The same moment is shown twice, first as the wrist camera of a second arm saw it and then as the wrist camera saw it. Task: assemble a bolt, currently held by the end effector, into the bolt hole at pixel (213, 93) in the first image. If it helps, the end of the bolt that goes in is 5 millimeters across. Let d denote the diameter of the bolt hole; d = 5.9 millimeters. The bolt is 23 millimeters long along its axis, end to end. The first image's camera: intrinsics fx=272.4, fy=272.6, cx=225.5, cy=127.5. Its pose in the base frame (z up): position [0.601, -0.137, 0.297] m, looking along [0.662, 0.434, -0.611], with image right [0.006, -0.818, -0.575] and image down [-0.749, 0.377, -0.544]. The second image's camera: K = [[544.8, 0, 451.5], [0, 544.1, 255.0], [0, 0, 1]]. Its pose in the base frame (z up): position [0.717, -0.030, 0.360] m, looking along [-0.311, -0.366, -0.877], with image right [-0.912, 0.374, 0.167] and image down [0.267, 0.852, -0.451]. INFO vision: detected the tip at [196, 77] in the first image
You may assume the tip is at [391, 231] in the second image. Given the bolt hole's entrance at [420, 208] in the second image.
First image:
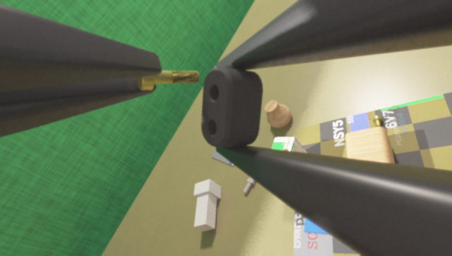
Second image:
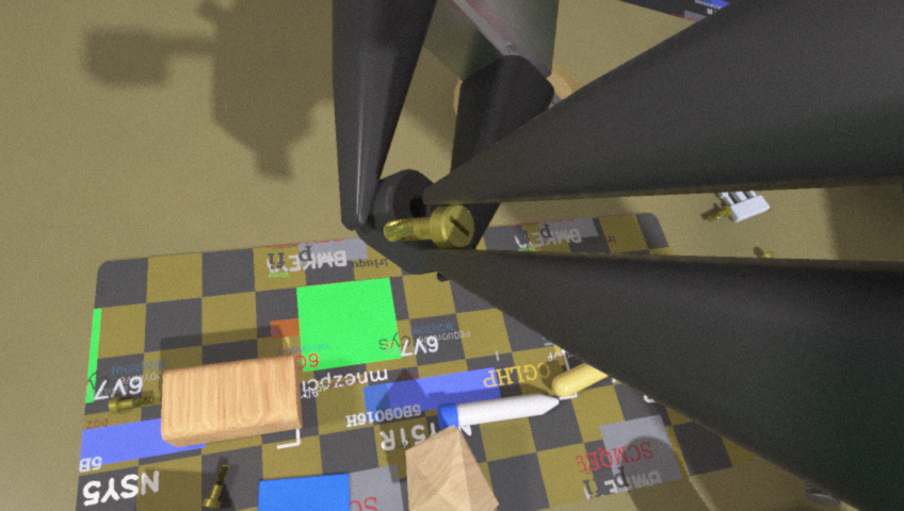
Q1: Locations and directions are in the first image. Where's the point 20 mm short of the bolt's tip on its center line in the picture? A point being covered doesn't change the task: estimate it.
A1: [146, 77]
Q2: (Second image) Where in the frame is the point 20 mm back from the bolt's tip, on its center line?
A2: [450, 226]
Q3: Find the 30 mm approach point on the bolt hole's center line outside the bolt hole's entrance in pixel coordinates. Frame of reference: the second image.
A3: [510, 179]
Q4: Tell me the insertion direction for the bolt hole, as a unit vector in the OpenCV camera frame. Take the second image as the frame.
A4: [-0.68, 0.14, 0.72]
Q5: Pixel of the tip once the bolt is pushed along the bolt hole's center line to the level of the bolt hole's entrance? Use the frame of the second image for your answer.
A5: [388, 232]
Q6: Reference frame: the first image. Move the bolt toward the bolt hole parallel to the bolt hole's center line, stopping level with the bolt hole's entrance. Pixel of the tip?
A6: [199, 77]
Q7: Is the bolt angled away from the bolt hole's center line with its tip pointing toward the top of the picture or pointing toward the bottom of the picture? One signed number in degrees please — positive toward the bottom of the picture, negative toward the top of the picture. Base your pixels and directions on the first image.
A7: -5
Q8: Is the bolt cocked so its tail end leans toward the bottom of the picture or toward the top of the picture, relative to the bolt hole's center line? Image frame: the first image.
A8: Down
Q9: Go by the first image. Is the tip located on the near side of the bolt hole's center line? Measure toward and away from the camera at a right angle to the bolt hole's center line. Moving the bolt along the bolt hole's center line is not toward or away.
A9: No
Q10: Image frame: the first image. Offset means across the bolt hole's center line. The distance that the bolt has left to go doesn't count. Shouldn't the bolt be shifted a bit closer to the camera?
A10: Yes
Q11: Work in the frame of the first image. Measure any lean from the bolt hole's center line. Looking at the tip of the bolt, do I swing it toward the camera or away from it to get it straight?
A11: Away
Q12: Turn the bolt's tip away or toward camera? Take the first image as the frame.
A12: away
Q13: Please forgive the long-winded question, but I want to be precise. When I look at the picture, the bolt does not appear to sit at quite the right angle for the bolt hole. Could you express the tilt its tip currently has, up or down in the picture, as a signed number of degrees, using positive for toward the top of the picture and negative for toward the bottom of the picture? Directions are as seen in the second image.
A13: +7°
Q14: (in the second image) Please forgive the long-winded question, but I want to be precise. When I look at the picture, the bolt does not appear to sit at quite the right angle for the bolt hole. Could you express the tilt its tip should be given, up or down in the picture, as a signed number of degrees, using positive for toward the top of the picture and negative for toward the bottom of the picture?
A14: -7°
